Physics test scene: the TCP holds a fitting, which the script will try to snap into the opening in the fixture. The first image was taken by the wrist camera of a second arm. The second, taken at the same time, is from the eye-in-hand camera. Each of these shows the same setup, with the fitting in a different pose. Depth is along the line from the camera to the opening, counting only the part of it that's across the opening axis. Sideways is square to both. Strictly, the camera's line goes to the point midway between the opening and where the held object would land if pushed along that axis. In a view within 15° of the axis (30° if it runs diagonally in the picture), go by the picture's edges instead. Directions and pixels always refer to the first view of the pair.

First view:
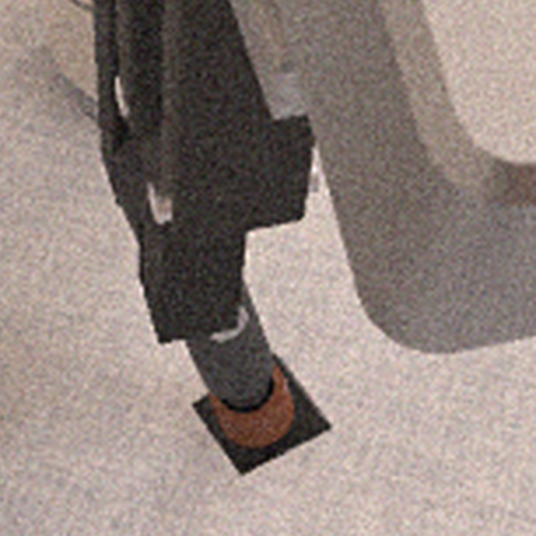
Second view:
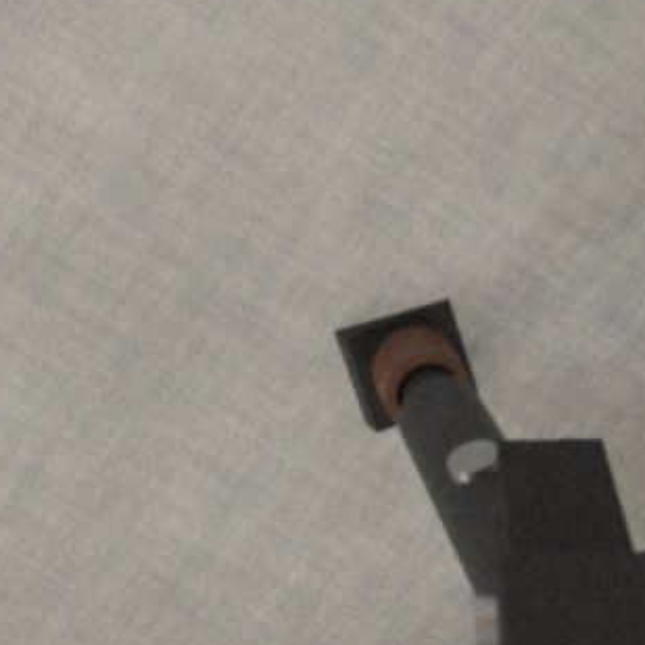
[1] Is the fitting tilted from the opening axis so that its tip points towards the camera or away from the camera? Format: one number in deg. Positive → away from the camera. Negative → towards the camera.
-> 0.0
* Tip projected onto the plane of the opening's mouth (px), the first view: (246, 387)

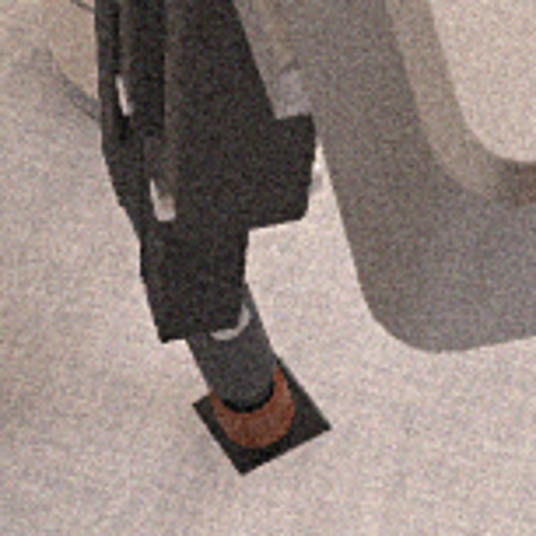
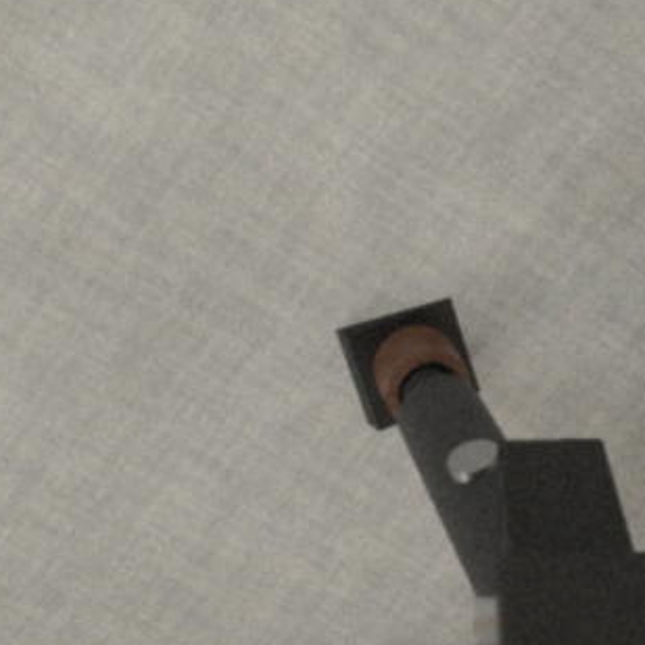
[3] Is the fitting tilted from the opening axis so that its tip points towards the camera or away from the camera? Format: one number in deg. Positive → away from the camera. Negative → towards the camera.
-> -0.1
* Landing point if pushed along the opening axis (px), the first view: (247, 387)
